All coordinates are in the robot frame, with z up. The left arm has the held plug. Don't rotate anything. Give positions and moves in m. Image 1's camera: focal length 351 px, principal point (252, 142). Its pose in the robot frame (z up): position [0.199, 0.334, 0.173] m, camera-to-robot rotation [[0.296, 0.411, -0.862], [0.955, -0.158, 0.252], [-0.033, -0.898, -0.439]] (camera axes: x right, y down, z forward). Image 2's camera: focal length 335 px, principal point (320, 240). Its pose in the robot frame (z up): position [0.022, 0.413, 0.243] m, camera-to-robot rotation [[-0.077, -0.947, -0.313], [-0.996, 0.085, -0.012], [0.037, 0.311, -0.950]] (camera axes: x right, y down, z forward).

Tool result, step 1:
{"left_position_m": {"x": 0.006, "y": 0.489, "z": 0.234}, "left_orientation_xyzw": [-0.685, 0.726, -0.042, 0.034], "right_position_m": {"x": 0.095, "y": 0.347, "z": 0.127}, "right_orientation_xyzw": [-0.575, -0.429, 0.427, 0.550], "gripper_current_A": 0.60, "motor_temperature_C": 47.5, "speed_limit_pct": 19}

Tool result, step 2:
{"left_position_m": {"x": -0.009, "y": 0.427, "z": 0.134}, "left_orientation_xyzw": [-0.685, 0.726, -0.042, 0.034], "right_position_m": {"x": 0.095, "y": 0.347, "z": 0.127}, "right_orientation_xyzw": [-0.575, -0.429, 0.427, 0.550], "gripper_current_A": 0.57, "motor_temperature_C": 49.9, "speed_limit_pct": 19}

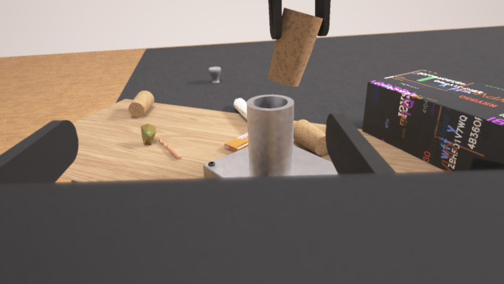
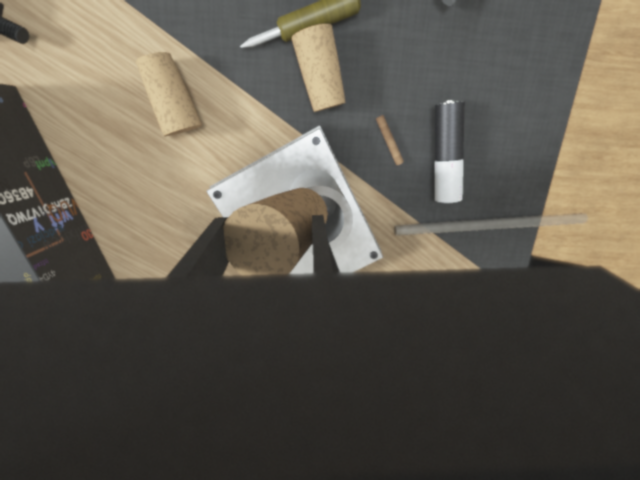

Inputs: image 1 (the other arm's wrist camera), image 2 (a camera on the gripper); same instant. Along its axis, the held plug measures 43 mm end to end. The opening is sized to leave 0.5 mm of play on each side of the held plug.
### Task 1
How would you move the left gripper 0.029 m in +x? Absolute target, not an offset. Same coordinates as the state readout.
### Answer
{"x": 0.020, "y": 0.427, "z": 0.134}
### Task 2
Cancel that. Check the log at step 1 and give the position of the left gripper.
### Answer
{"x": 0.006, "y": 0.489, "z": 0.234}
